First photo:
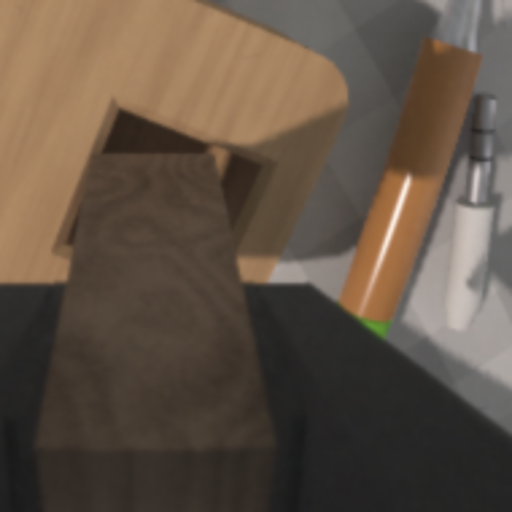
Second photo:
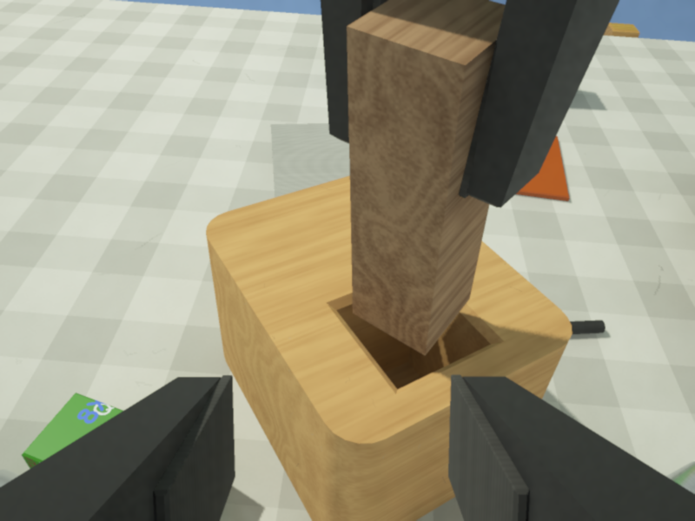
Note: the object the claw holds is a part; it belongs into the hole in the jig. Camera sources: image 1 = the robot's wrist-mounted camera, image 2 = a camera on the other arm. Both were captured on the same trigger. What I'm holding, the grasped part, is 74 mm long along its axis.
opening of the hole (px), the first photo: (162, 208)
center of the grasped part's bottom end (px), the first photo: (153, 208)
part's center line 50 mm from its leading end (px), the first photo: (154, 380)
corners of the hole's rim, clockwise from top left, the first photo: (118, 109), (264, 167), (202, 299), (63, 247)
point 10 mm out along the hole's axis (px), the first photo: (163, 227)
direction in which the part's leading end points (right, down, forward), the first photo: [-0.01, -0.33, 0.94]
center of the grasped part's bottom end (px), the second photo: (411, 306)
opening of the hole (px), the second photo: (412, 321)
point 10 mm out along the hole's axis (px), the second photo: (417, 294)
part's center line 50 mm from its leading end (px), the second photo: (427, 142)
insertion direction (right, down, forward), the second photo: [-0.05, 0.74, 0.67]
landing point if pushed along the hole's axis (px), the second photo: (409, 315)
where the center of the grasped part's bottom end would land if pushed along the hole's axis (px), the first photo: (153, 202)
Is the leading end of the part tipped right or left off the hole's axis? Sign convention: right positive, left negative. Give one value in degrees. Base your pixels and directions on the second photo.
+2.6
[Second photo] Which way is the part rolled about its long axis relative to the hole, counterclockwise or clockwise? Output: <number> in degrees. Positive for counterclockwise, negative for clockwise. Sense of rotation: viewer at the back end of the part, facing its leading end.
+22.2
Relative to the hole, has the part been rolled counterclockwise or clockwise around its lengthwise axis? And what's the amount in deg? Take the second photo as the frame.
counterclockwise, 22.2°
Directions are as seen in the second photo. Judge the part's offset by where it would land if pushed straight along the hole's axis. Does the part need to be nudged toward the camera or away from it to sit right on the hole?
Toward it
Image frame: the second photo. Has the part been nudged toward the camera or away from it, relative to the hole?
Away from it
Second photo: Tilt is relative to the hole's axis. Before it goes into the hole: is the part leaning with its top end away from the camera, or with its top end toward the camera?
toward
